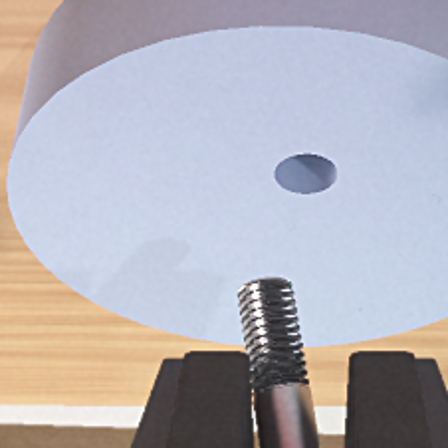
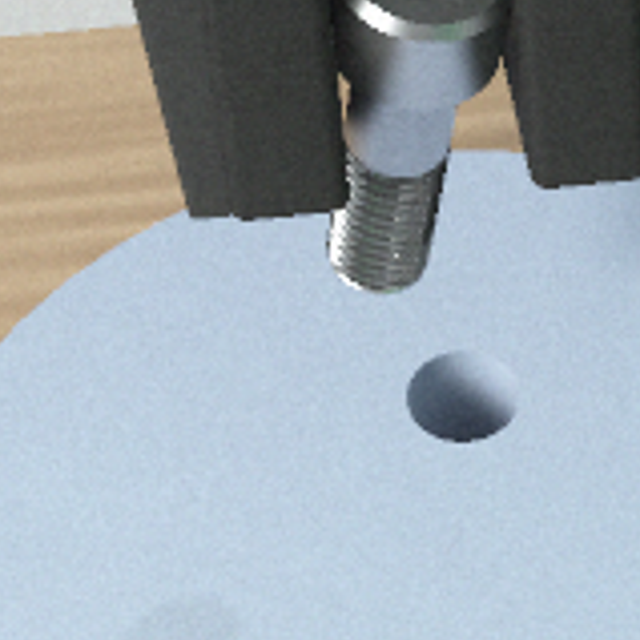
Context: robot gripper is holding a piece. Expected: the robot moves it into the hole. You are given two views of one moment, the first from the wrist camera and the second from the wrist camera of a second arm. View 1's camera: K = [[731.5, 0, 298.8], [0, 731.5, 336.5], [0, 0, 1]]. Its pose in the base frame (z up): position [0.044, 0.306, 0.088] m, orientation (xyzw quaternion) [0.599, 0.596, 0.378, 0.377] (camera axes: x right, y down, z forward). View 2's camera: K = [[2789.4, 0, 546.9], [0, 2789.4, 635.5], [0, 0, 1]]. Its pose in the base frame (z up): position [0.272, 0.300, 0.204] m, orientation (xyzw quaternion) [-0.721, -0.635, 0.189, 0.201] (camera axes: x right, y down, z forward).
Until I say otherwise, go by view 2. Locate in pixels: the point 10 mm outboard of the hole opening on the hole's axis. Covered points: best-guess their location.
(458, 320)

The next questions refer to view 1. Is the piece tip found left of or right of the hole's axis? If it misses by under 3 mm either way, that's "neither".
left

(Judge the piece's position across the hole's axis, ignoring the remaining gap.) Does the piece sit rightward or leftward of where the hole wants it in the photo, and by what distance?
Leftward, 5.8 mm

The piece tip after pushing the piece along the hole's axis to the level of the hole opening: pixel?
(266, 175)

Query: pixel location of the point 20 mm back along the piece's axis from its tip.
(287, 428)

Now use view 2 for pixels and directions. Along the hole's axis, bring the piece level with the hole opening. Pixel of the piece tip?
(393, 405)

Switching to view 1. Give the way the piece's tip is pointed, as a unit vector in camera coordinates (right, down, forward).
[-0.16, -0.93, 0.33]

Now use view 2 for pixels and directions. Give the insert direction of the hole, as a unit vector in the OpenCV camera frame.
[0.02, 0.53, 0.85]

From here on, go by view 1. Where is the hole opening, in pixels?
(306, 174)

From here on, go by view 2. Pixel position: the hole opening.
(463, 395)

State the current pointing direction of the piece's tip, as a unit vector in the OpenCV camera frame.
[-0.15, 0.45, 0.88]

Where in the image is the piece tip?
(377, 255)

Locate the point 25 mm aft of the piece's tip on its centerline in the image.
(412, 46)

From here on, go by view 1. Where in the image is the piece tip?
(264, 288)

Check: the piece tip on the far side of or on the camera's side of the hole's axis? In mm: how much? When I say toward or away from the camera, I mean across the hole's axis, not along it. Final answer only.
far side, 0.3 mm

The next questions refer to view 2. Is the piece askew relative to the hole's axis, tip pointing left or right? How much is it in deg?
left, 9°

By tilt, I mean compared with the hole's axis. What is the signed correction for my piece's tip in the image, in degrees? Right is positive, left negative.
9°
